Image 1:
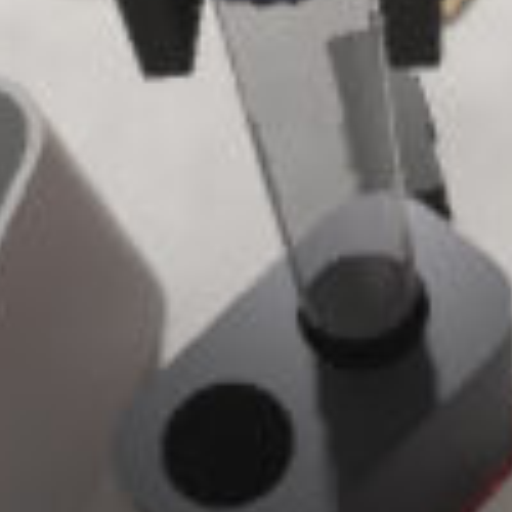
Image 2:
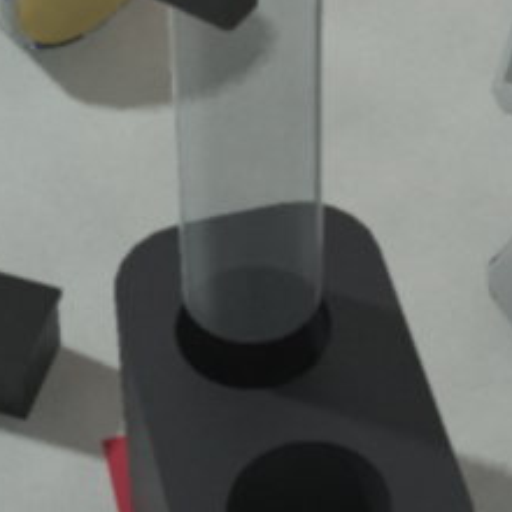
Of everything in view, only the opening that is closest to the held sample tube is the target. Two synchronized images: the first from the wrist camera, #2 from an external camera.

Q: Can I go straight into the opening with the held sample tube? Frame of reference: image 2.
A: Yes. It's lined up and straight, so slide it straight in.
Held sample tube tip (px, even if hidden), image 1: (358, 288)
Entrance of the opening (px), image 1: (363, 310)
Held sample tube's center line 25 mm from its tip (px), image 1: (338, 202)
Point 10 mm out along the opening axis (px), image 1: (356, 280)
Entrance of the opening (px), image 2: (253, 326)
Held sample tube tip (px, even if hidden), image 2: (252, 292)
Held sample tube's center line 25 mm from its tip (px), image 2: (249, 165)
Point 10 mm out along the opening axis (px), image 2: (252, 279)
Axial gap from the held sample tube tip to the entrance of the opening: 7.3 mm
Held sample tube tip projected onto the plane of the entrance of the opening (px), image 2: (253, 326)
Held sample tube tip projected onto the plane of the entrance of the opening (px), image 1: (363, 310)
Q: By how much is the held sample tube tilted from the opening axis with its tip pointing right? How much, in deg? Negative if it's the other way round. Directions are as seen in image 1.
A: 0
